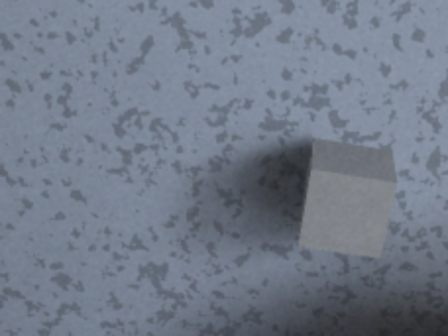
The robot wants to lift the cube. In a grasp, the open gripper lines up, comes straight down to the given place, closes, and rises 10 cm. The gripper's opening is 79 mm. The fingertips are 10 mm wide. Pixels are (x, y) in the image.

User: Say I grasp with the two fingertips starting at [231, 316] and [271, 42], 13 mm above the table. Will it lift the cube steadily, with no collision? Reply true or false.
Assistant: false
